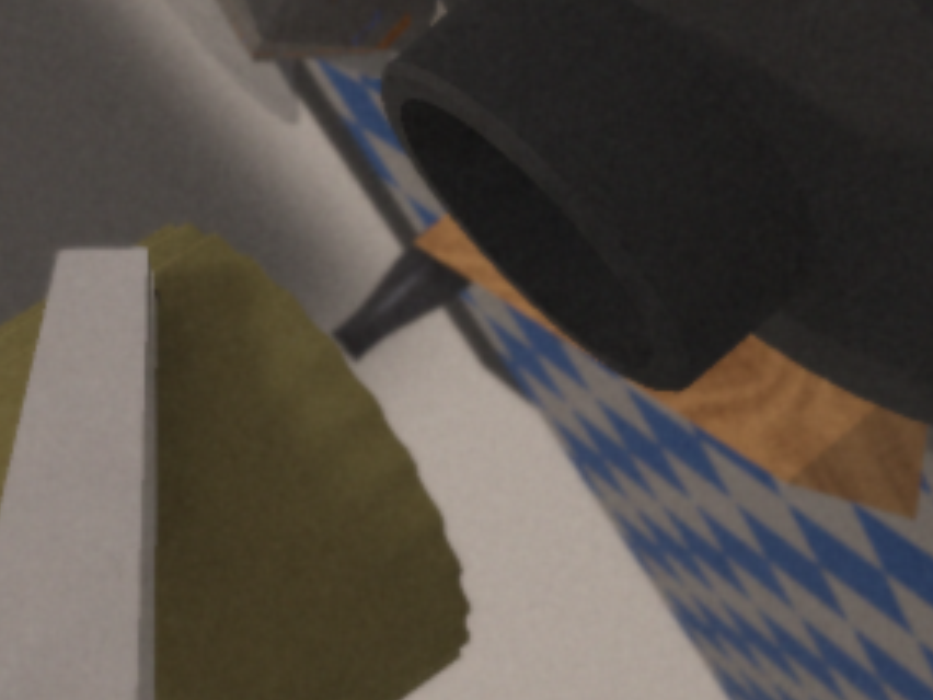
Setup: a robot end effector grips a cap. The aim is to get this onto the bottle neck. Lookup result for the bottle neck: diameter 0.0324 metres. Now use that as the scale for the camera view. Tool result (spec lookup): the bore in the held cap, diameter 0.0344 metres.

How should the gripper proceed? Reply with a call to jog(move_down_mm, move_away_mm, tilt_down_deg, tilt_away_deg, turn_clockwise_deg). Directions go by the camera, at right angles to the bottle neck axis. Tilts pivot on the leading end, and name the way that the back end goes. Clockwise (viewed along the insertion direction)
jog(-1.0, 0.7, 7, 17, 0)
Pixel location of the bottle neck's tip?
x=520, y=234
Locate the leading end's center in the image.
x=295, y=445
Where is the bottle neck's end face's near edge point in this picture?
x=562, y=197
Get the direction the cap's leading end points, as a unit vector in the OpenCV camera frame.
[0.83, -0.51, 0.22]
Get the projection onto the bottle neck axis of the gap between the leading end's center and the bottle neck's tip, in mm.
23 mm
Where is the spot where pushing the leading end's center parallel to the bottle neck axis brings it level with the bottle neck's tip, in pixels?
x=531, y=242
